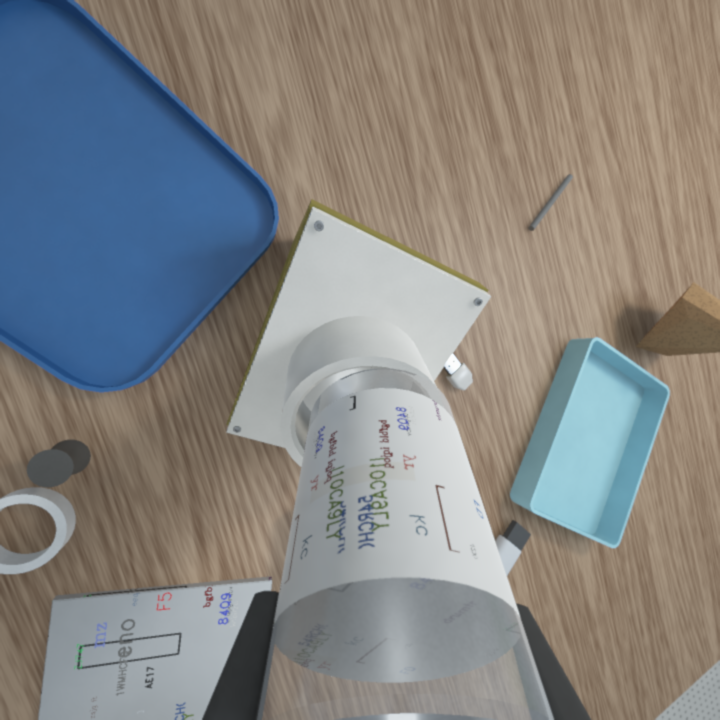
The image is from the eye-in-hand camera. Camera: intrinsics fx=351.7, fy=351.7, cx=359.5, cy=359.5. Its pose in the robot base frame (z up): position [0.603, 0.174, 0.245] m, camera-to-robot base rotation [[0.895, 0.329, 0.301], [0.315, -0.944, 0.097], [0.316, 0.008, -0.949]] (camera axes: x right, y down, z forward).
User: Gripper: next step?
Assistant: Tilt the grasped piece's rear end 6.1° right, pivoting on its leading end. Shift the grasped piece 8.0 mm left and 7.5 mm away from the camera. Then slide it straight in.
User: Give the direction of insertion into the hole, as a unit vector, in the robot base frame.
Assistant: [0.00, 0.53, -0.85]
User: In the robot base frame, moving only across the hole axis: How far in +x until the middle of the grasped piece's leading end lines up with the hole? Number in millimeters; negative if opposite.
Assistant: -2.2
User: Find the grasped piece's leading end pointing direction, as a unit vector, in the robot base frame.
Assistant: [0.08, 0.59, -0.80]
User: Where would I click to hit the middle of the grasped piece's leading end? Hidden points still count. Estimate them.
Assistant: (380, 423)
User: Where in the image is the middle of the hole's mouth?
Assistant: (364, 427)
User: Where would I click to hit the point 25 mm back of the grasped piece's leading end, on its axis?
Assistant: (383, 466)
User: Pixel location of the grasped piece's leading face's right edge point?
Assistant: (446, 415)
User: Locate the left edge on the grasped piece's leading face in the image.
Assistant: (316, 431)
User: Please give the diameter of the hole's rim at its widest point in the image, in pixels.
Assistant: 137
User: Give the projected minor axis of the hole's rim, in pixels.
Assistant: 104
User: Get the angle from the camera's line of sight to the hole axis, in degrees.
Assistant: 41.8
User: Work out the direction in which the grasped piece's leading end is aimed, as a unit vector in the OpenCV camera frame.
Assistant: [0.00, -0.54, 0.84]
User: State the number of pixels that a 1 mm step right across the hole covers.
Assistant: 2.0
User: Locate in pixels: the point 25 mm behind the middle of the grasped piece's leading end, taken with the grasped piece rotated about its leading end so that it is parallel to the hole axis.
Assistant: (390, 464)
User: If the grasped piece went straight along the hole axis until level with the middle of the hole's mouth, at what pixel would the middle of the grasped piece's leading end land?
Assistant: (378, 412)
